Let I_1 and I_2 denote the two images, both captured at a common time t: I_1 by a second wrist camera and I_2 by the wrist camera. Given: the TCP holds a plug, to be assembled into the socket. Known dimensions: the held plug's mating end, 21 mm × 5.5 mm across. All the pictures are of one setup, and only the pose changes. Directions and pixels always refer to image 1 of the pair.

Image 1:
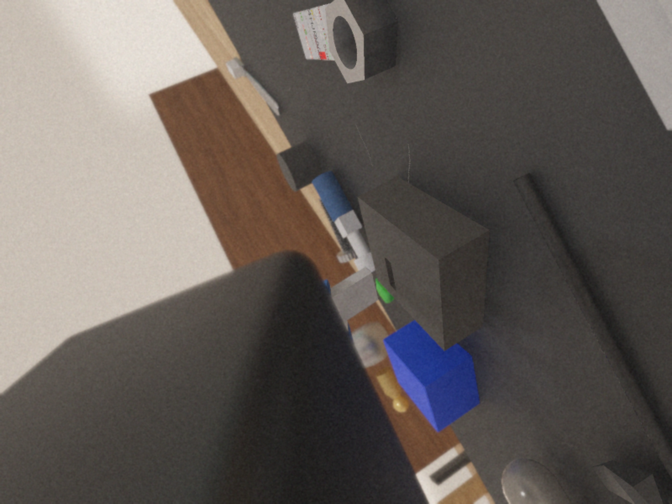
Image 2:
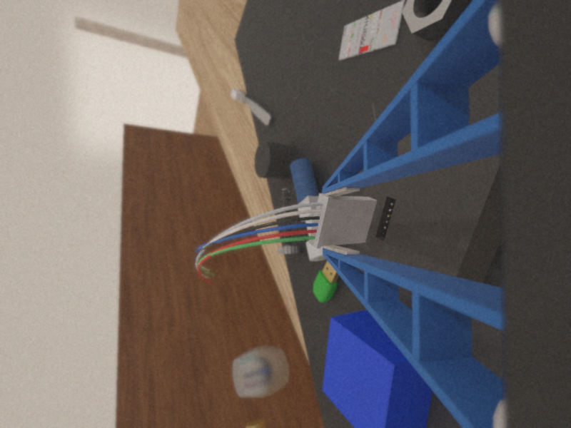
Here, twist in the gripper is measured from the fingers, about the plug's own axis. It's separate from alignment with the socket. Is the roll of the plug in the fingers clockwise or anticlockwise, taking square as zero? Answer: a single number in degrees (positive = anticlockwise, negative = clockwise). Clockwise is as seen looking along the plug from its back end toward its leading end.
-21
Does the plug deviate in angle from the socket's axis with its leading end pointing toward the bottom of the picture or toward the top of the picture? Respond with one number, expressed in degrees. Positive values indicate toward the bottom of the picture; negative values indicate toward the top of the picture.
-3
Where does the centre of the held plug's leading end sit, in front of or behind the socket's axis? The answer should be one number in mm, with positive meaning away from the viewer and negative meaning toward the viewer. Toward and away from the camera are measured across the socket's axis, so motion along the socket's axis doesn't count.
2
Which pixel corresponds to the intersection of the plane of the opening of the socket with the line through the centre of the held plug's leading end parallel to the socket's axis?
(388, 274)
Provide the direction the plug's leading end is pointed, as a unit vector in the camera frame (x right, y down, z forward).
[0.84, -0.50, 0.23]

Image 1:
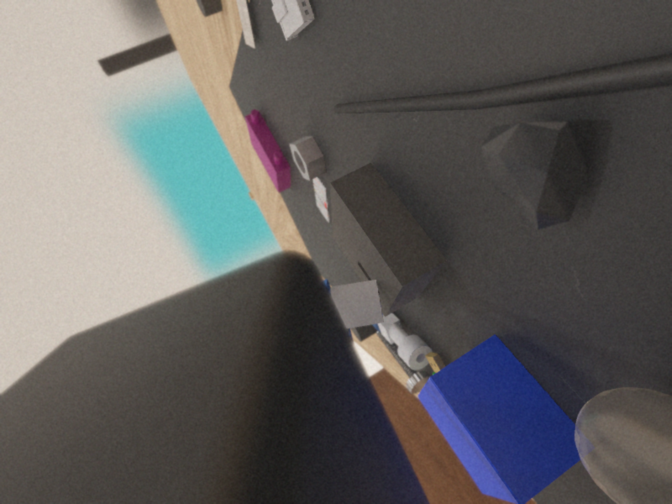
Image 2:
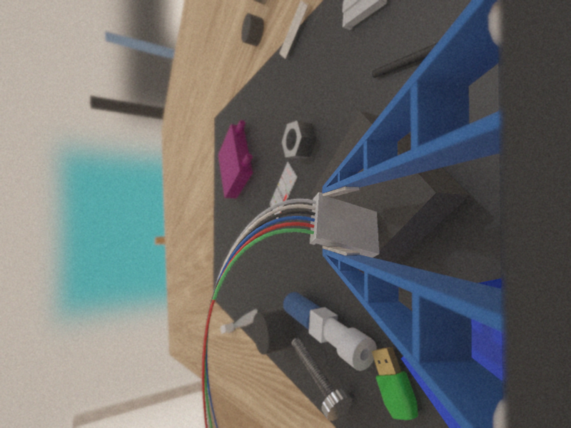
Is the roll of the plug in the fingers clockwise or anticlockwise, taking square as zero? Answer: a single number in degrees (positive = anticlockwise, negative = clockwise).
27
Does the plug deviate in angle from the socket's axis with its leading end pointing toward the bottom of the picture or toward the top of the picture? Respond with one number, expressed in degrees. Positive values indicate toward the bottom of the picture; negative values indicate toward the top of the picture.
20
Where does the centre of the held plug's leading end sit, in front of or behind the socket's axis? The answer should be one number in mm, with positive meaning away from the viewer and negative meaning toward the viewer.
-11
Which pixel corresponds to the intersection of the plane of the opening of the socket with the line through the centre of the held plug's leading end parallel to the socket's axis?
(385, 296)
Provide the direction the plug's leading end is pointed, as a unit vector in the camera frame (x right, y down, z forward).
[0.99, -0.16, 0.04]
